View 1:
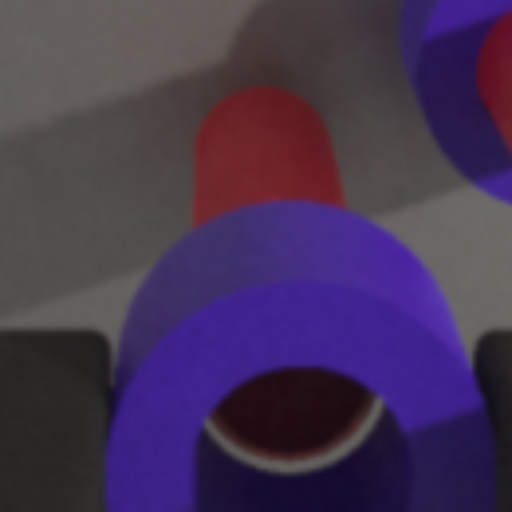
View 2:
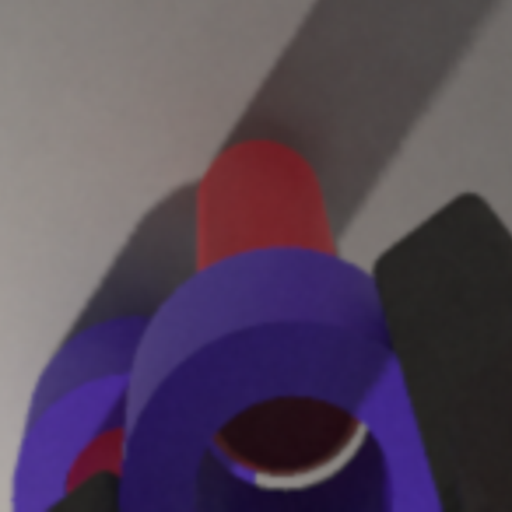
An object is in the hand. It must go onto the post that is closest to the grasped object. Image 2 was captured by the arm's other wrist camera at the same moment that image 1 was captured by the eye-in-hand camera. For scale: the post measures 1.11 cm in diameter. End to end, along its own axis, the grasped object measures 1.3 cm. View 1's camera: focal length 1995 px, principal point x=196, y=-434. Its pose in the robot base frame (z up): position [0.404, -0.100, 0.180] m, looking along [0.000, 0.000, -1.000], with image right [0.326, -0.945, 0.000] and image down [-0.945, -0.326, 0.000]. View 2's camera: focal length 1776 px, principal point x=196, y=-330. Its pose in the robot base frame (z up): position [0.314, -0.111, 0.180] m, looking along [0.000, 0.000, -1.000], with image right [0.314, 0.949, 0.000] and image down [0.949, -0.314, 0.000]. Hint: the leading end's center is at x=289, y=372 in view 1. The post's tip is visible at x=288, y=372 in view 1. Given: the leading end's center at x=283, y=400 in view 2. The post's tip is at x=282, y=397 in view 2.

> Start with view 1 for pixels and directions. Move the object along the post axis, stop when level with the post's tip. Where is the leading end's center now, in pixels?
x=288, y=371

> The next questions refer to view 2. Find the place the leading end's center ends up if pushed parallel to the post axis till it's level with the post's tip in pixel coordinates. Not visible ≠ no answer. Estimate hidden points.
x=283, y=398

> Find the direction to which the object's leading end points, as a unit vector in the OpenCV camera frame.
[0.00, 0.00, 1.00]

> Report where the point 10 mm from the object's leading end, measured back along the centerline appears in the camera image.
x=291, y=468

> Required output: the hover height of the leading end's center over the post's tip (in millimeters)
0 mm

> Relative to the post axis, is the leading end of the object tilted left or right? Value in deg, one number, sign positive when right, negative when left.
0

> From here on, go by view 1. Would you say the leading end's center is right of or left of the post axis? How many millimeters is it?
0 mm
